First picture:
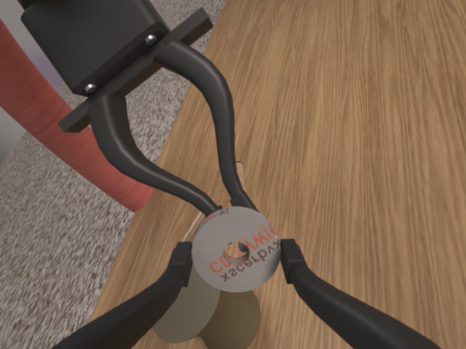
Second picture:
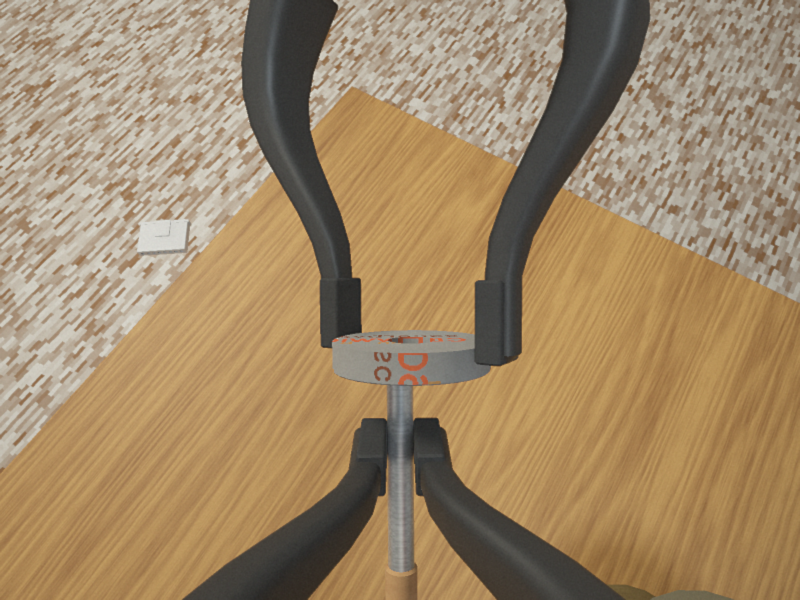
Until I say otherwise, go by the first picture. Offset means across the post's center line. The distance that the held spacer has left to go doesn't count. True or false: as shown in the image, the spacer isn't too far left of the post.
False
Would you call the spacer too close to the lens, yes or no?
Yes
